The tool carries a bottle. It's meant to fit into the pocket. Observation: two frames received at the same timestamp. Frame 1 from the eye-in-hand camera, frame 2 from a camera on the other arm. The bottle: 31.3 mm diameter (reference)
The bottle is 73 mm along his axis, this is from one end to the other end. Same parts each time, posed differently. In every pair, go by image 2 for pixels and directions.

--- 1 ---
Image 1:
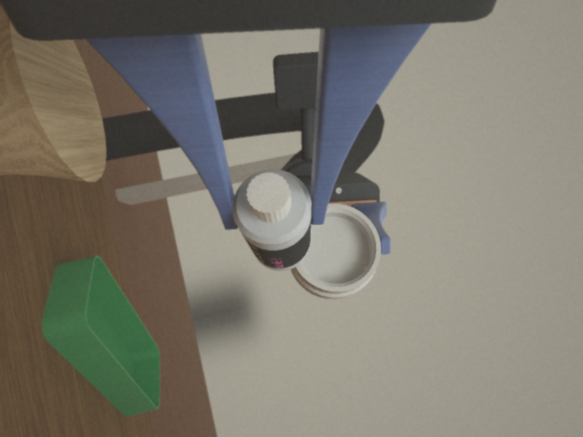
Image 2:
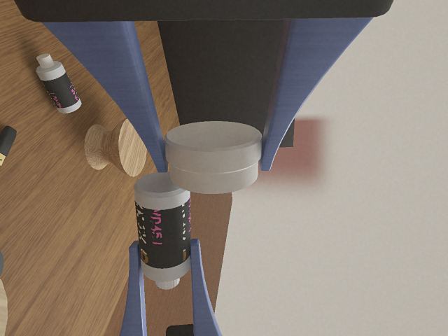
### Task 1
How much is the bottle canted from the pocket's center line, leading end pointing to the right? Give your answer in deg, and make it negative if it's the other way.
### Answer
2
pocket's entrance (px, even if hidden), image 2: (214, 173)
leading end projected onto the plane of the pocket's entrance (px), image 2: (161, 176)
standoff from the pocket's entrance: 3.0 mm

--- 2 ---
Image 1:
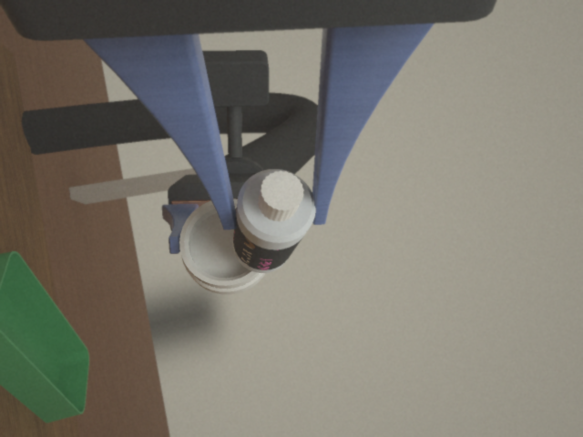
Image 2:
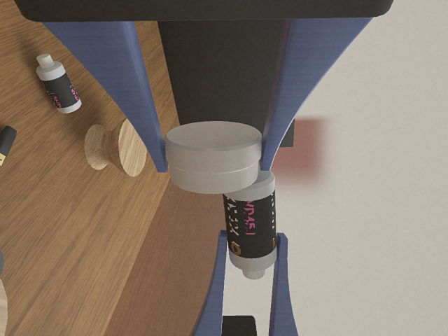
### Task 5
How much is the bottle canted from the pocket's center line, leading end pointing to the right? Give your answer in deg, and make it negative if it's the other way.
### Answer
-5
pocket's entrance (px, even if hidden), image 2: (214, 173)
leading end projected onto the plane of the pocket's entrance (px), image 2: (247, 169)
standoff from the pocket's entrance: 2.8 mm
